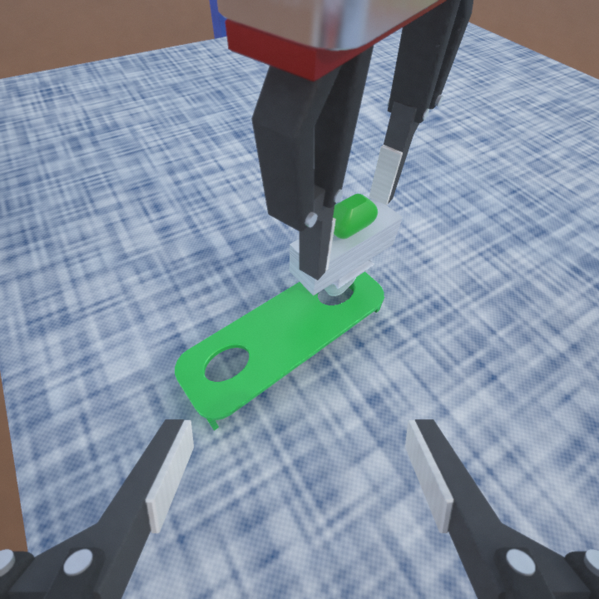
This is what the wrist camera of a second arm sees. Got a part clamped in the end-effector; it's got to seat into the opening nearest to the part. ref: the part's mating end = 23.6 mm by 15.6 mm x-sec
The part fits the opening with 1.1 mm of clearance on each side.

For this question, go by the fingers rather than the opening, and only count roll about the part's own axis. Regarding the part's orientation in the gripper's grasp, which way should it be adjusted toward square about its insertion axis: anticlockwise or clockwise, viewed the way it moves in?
Anticlockwise
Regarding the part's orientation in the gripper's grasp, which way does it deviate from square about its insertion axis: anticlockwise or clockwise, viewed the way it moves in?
Clockwise
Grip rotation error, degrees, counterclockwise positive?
-15.0°
